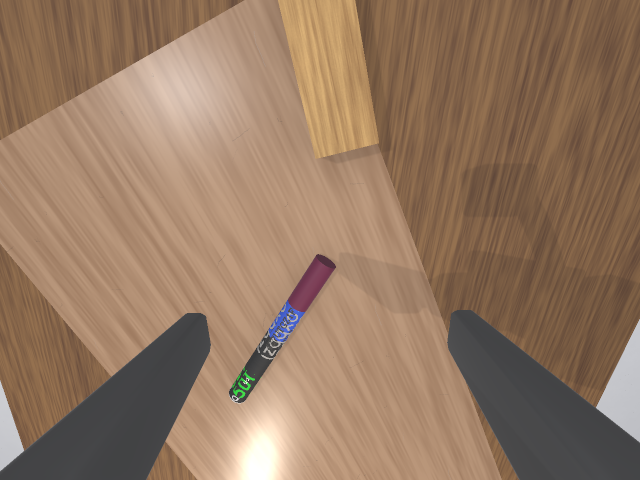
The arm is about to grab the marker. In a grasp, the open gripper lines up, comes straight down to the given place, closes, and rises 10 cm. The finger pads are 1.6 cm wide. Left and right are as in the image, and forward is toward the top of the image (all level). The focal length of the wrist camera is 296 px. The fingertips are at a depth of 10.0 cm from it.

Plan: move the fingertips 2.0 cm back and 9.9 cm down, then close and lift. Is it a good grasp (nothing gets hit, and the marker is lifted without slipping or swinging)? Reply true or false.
false

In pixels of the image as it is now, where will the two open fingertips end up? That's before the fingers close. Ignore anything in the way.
[266, 267] and [386, 265]

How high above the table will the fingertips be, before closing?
1.5 cm
